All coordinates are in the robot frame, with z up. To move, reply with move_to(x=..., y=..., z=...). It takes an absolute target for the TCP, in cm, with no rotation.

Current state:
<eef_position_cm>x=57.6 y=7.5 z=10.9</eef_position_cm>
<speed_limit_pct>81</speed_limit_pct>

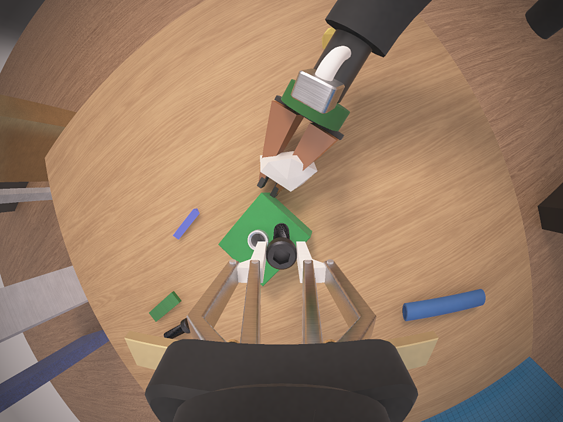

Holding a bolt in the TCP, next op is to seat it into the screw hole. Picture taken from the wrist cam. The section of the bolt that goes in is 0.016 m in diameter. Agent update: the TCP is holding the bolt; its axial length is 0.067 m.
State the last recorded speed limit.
81%
